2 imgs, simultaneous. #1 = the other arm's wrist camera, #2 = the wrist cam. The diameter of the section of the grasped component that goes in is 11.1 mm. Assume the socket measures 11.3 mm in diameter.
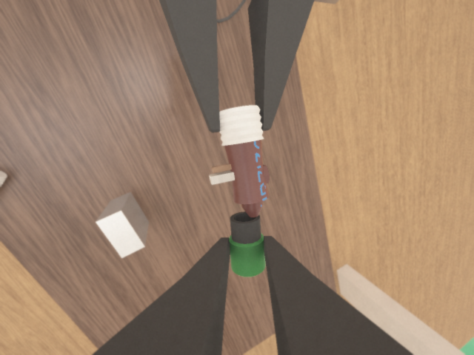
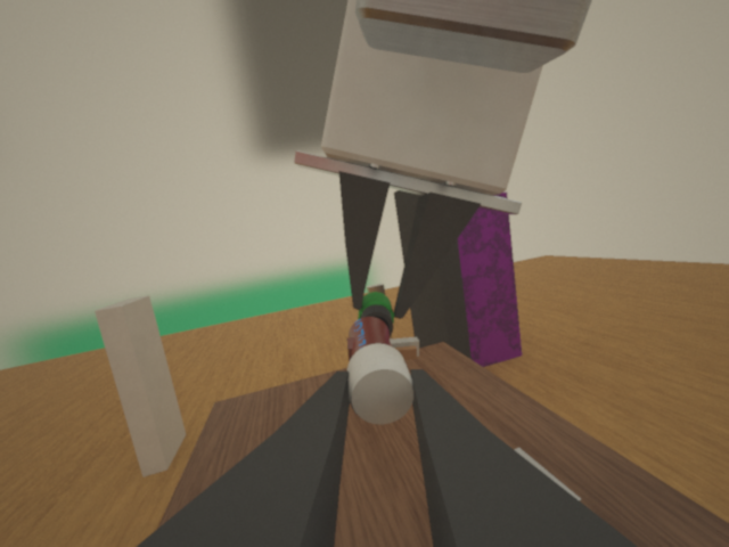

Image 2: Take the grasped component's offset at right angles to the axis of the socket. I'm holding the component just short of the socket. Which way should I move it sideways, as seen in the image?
Right.
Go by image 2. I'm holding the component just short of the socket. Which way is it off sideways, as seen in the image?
Left.
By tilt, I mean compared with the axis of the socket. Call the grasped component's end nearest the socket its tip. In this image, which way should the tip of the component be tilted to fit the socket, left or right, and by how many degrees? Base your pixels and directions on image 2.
Right, 5.1 degrees
